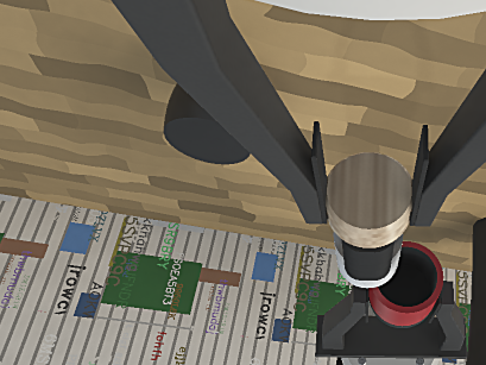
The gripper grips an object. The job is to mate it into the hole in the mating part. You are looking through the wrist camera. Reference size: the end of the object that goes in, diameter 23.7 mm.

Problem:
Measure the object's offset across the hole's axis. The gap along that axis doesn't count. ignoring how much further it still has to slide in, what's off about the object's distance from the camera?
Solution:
it's too far

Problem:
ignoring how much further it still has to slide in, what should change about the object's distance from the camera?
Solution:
make it closer

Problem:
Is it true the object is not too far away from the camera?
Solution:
No

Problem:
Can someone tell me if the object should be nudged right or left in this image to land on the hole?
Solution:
It should be nudged right.

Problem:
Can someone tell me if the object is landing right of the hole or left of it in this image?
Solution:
It's landing left of it.
